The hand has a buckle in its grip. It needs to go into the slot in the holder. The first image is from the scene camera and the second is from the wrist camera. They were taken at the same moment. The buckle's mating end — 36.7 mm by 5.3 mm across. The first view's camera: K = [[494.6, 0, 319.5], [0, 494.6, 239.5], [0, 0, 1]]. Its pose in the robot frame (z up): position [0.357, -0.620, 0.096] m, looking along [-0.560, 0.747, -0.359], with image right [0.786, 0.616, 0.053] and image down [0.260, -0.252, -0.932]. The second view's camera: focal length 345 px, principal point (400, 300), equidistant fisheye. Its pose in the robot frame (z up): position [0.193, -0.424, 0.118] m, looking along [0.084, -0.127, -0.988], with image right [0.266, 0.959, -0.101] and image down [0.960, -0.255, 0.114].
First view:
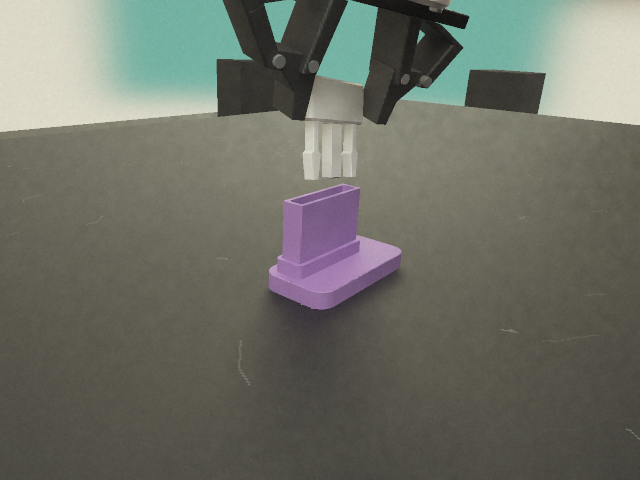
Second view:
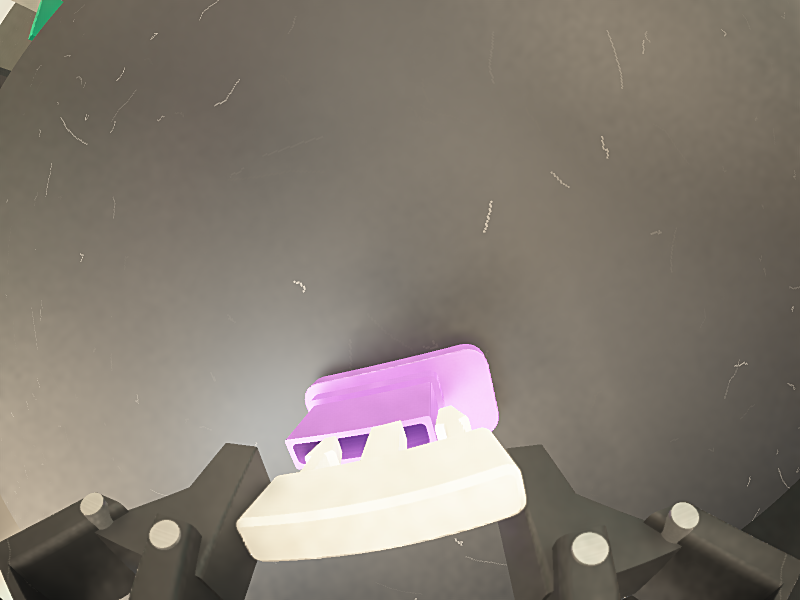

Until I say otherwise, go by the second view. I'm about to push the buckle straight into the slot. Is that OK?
No. Swing the buckle's back end 11 degrees away from the camera, pivoting on its leading end. Move the buckle 6.4 mm left and 9.7 mm away from the camera. Then slide it straight in.

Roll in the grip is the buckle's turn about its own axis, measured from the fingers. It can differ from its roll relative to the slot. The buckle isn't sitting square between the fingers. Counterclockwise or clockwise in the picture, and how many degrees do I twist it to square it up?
Clockwise, 15°

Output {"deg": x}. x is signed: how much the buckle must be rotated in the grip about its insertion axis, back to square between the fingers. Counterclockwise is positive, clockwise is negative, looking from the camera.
{"deg": -15}
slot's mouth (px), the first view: (324, 193)
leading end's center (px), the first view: (331, 177)
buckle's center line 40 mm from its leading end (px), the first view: (332, 84)
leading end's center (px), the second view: (389, 433)
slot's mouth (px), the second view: (357, 446)
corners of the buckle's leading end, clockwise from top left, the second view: (322, 438), (452, 404), (458, 424), (329, 457)
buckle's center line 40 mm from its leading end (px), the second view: (373, 523)
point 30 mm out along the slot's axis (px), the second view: (325, 520)
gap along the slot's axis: 4.4 mm
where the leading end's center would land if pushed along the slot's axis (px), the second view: (391, 425)
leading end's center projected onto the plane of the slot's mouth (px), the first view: (330, 187)
